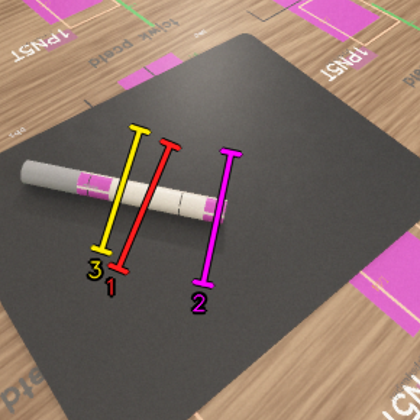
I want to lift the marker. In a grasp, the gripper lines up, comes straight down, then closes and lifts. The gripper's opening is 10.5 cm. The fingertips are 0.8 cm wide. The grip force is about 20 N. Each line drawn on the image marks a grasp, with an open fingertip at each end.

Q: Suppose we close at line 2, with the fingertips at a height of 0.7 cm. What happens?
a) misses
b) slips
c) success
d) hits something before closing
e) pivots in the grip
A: c
